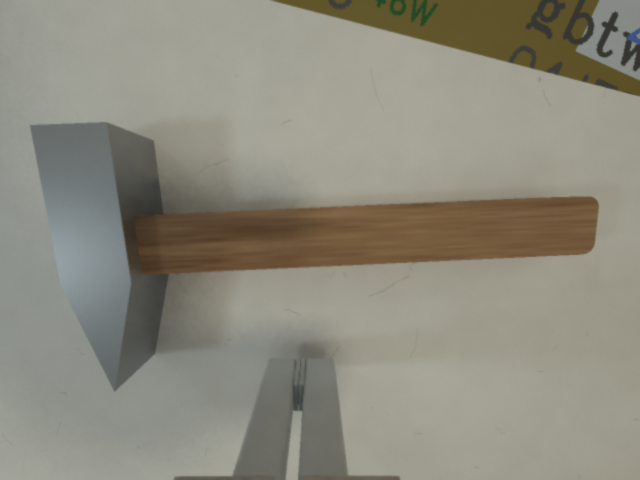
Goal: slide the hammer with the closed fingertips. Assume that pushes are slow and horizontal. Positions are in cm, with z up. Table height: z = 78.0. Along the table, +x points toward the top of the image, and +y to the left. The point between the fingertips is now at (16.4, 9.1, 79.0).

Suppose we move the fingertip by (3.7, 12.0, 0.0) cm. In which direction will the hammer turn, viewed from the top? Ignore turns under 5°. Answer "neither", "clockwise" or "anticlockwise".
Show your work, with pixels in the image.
The push goes from (301, 369) to (20, 292).
In the image, it goes mostly left.
The center of mass is at (143, 236). Projected to the push's height, it's at (147, 235).
The push's line passes below the center of mass.
Pushing left, below the center of mass, turns it clockwise.
Answer: clockwise
